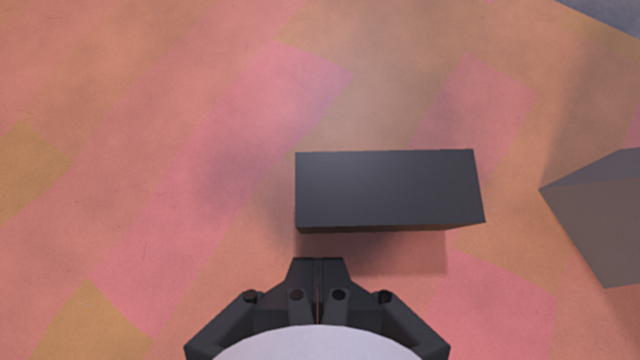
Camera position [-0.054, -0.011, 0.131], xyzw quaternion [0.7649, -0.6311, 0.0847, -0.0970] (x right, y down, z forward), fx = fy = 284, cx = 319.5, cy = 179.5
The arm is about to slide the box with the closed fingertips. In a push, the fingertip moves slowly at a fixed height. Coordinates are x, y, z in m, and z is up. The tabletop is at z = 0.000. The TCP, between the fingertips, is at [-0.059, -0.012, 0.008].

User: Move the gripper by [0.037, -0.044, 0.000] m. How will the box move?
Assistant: It slides, and turns counterclockwise by about 10° (seen from above).
